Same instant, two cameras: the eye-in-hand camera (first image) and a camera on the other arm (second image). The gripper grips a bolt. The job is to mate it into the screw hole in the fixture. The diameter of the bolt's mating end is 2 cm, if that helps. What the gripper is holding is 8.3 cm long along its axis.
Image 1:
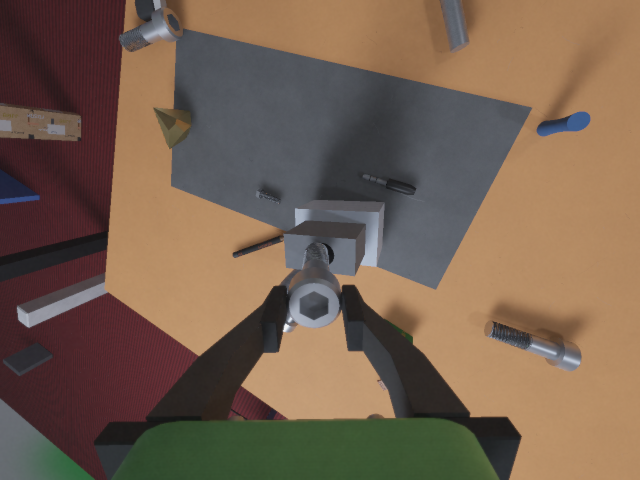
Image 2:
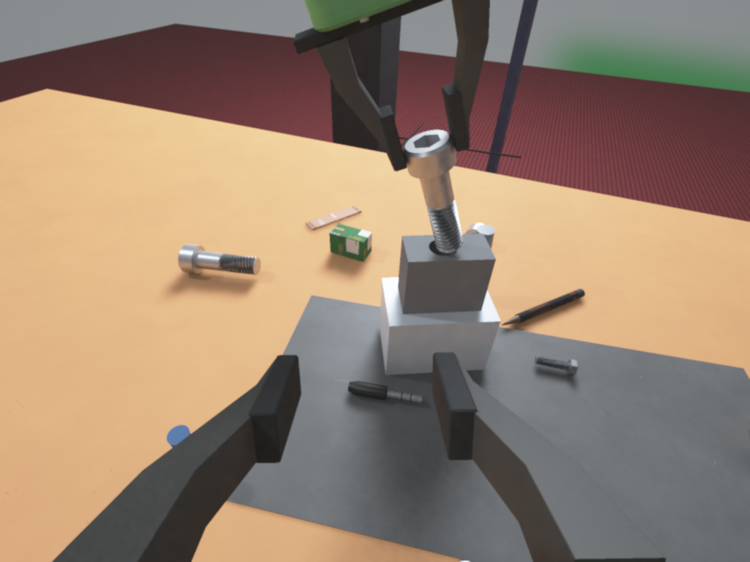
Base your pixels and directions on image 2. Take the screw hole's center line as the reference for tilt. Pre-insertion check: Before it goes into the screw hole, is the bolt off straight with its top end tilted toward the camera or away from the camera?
Its top end is tilted 7° toward the camera.
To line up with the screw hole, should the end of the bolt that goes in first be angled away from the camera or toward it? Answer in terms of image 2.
toward
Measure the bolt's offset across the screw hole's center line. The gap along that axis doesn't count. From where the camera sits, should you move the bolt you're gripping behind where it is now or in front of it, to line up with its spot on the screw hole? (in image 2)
Behind
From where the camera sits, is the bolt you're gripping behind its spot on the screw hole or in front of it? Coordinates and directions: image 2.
In front
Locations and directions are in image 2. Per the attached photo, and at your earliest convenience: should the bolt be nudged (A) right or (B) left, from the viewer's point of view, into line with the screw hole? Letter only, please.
B
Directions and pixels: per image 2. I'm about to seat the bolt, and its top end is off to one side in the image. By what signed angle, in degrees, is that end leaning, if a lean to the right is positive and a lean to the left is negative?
-17°
